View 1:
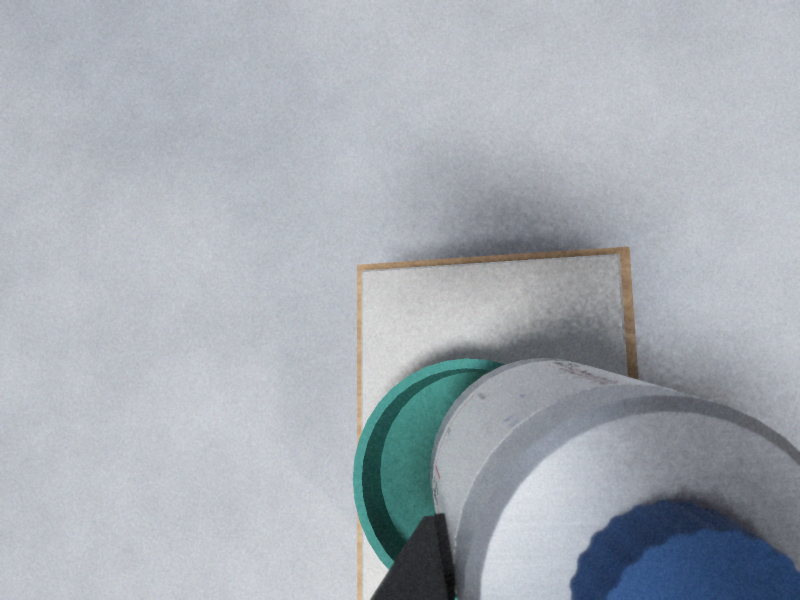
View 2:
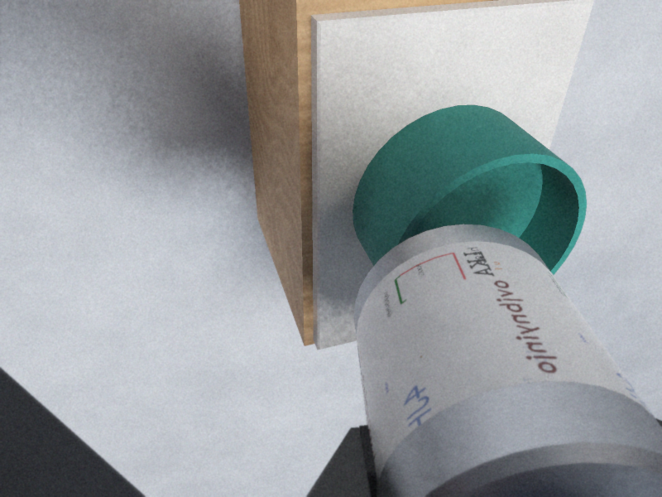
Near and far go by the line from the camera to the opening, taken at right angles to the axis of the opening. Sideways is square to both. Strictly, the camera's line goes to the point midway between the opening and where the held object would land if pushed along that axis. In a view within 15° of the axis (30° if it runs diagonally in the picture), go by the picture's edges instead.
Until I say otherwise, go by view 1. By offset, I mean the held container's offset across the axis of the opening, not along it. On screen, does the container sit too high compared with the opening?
Yes

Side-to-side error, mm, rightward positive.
20.5 mm

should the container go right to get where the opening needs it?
no

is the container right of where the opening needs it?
yes

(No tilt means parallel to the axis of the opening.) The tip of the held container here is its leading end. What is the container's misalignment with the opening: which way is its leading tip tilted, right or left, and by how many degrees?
Left, 15.5 degrees

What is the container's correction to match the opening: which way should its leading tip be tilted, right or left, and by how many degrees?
Right, 15.5 degrees

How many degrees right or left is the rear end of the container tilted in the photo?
15.5° right.

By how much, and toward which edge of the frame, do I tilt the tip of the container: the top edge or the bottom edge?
8.5° toward the bottom edge

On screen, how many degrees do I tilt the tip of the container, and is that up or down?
8.5°, down

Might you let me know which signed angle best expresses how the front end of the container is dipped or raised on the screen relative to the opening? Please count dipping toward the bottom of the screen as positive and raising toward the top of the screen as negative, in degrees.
-8.5°
